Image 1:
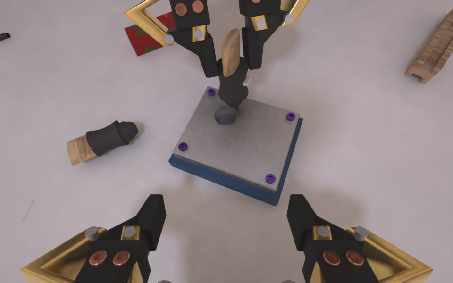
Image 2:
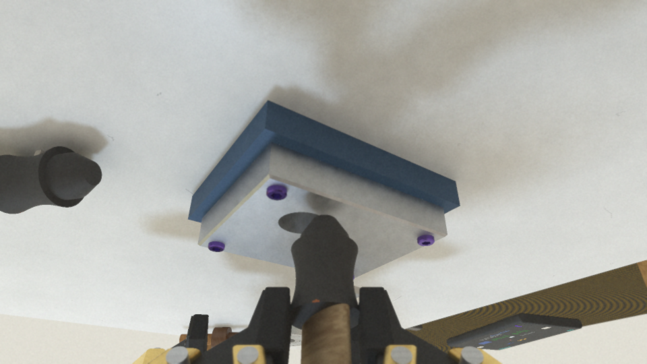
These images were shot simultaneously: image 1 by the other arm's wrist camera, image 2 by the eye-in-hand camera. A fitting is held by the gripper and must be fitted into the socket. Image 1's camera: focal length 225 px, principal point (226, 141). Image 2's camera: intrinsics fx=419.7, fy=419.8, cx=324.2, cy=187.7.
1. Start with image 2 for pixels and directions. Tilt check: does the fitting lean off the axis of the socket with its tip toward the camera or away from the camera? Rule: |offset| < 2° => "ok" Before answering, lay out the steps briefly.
Tip at (324, 222)
30 mm back along its center line: (324, 312)
If it were straight, that would be at (324, 318)
The difference has a component of 4.6 px toward the camera
At about 0.94 px/mm, that's 4.6 / 0.94 = 4.9 mm
Its back end leans asin(4.9 / 30) = 9° that way, so its tip points away from the camera
Final answer: away

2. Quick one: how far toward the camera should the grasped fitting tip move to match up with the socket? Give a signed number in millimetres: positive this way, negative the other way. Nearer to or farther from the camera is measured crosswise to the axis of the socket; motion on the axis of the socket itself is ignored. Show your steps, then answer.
Image 2: tip at (324, 222), socket at (302, 223)
Image 1: tip at (234, 103), socket at (225, 115)
Let g be the gap along the axis, d the offset away from image 2's camera, and s the offset to the right in image 2
s ≈ 7.1 mm
In image 2 it looks -0.6 mm out along the axis: 0.9 g + 0.44 d - 0.01 s = -0.6
In image 1 it looks 8.0 mm out along the axis: 0.53 g - 0.85 d + 0.09 s = 8.0
Solving: g = 2.8 mm, d = -6.9 mm
Final answer: -6.9

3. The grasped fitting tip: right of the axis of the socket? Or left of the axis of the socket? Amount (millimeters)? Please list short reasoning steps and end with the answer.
Tip at (324, 222), socket at (302, 223)
Gap along the axis ≈ 2.8 mm
Pushed straight in, it lands at (324, 214)
Its miss has a component of 21.8 px right
Scale that way ≈ 3.05 px/mm
Offset = 21.8 / 3.05 = 7.1 mm
Final answer: 7.1 mm right

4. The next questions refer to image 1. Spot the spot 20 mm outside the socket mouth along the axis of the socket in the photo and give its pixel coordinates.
(224, 98)

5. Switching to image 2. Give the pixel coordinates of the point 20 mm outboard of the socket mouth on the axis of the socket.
(300, 281)

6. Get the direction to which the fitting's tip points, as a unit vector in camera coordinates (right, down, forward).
[0.00, -0.76, 0.65]

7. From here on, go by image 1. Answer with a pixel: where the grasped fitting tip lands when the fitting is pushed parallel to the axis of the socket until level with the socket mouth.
(234, 105)

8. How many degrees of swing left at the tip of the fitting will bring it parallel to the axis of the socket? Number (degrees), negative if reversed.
1

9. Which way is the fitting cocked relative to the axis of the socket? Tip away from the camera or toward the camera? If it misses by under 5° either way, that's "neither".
toward

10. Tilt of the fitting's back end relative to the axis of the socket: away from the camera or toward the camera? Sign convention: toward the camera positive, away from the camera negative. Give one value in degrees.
-9
